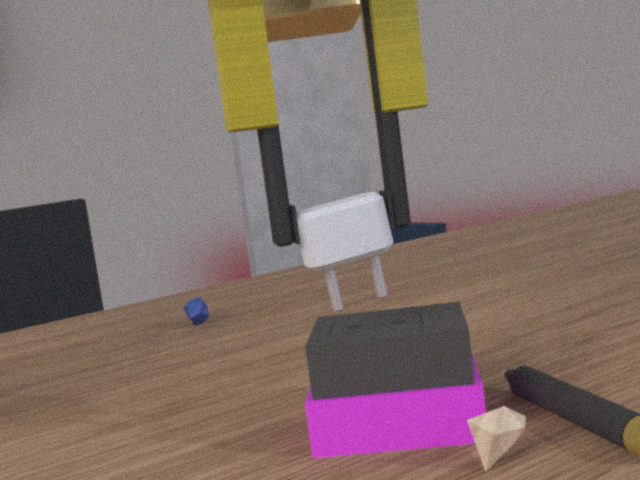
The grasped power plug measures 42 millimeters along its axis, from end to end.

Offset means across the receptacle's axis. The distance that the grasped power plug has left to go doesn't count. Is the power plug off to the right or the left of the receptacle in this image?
The left

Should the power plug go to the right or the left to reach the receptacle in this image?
The right

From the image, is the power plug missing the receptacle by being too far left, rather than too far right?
Yes

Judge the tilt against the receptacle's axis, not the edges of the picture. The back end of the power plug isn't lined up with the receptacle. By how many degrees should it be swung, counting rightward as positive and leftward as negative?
+6°

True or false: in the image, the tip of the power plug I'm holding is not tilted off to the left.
True

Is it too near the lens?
Yes

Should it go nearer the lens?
No

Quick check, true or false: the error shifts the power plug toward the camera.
True

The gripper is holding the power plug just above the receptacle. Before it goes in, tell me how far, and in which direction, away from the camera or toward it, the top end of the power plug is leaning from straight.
3 degrees, toward the camera

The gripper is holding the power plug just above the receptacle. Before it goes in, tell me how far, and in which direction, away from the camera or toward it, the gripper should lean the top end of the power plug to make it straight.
3 degrees, away from the camera

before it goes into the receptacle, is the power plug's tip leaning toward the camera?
no
